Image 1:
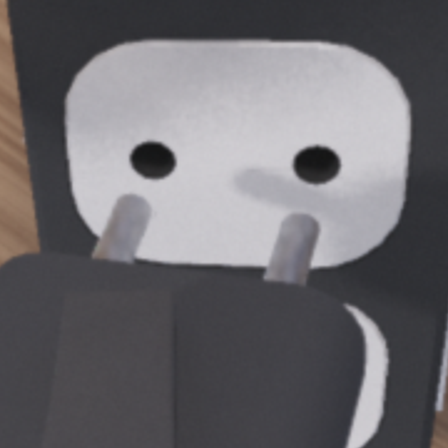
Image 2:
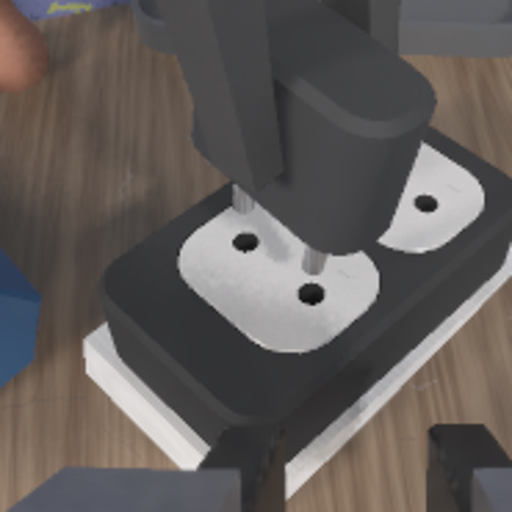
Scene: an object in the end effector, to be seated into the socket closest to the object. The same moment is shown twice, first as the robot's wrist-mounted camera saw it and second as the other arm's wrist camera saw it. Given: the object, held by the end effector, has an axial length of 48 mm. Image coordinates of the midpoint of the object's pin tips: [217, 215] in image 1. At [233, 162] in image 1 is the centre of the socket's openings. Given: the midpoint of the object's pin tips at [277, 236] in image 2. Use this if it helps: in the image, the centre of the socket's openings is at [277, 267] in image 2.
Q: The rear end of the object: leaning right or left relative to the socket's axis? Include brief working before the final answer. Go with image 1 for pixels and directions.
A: Tip at [217, 215]
10 mm back along its center line: [194, 276]
If it were straight, that would be at [207, 273]
The difference has a component of 11.9 px left
At about 9.37 px/mm, that's 11.9 / 9.37 = 1.3 mm
Its rear end leans asin(1.3 / 10) = 7° that way, so its tip points right
Answer: left
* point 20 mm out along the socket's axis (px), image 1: [215, 275]
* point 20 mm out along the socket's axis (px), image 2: [277, 199]
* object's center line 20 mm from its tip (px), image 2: [291, 166]
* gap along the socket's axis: 10.8 mm
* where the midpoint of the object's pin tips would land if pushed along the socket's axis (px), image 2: [277, 272]
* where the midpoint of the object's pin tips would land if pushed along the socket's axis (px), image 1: [226, 156]
